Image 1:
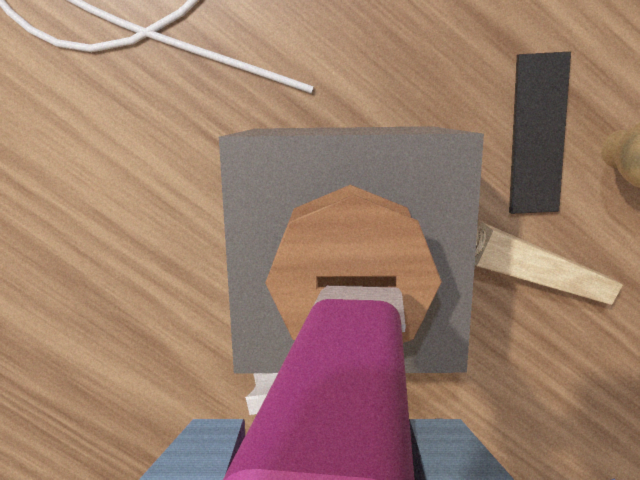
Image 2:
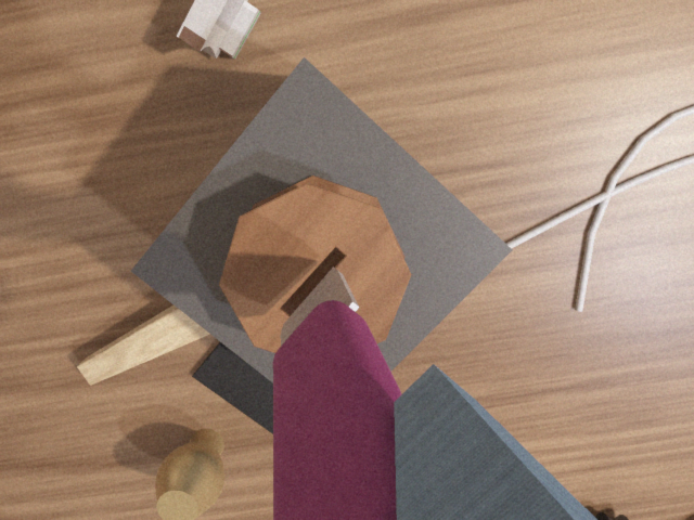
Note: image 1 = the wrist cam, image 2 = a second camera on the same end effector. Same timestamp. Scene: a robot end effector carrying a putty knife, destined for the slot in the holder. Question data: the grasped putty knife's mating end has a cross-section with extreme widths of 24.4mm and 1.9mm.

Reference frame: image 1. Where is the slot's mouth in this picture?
[356, 282]
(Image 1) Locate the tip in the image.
[362, 288]
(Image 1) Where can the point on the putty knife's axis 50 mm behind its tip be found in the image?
[350, 346]
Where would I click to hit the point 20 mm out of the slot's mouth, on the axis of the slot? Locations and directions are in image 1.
[360, 305]
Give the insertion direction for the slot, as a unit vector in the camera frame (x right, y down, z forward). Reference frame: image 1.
[0.02, -0.25, 0.97]
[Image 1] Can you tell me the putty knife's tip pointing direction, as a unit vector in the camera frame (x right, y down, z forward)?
[0.14, -0.16, 0.98]
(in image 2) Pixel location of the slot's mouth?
[311, 283]
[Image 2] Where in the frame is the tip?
[309, 296]
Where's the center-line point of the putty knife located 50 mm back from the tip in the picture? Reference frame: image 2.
[326, 369]
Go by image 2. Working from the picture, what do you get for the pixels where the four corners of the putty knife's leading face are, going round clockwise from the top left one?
[333, 266], [335, 268], [285, 326], [283, 324]
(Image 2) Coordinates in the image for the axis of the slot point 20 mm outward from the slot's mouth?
[305, 304]
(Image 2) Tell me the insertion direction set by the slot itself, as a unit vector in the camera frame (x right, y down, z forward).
[0.02, -0.25, 0.97]
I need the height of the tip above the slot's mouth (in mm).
8.0 mm
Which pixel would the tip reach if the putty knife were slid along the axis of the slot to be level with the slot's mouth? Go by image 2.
[311, 288]
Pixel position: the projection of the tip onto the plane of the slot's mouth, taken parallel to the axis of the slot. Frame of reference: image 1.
[360, 279]
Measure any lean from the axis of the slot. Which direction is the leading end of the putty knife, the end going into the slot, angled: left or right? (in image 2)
left
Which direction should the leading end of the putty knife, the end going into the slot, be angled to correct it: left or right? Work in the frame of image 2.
right
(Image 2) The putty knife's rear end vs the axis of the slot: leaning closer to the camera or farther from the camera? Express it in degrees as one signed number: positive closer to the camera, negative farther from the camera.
+4
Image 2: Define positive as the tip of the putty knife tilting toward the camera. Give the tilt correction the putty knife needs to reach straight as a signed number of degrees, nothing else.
4
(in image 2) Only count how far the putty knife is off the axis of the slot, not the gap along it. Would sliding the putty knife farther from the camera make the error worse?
Yes
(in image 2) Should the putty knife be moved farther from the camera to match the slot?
No
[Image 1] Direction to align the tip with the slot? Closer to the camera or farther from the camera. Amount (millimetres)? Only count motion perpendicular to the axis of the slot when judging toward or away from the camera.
farther, 0.8 mm
